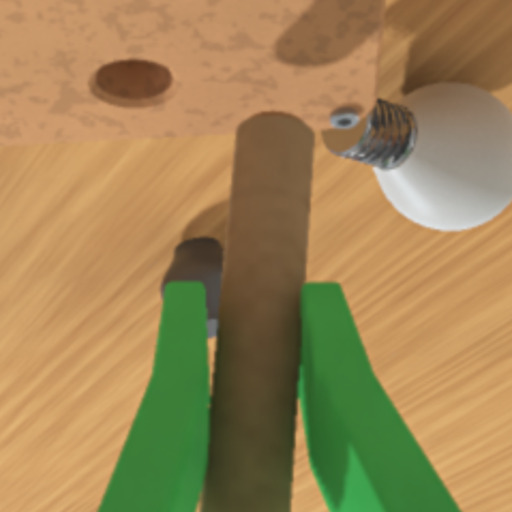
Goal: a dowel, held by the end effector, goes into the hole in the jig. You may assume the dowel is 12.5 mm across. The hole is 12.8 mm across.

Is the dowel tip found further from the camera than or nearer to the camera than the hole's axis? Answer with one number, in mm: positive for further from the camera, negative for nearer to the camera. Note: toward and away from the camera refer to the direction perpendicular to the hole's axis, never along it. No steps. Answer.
-0.2
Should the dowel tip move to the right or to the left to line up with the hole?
Left
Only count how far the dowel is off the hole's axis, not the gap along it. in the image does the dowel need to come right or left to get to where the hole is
left
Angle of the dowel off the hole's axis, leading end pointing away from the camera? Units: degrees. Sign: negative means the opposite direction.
-3
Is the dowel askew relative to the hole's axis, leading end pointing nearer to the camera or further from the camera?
Nearer
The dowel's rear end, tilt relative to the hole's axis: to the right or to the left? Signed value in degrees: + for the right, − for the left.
-6
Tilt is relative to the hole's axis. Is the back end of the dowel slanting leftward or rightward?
It slants leftward.
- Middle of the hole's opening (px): (134,84)
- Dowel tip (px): (276,124)
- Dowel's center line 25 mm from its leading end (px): (264,271)
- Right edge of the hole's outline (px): (173,83)
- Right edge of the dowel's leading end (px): (304,126)
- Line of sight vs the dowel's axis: 62°
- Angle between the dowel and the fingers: 34°
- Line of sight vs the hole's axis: 58°
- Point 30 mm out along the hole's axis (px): (131,252)
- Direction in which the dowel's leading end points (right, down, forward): [0.11, -0.88, 0.46]
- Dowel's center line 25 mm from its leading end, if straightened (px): (283,268)
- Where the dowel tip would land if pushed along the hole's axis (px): (273,81)
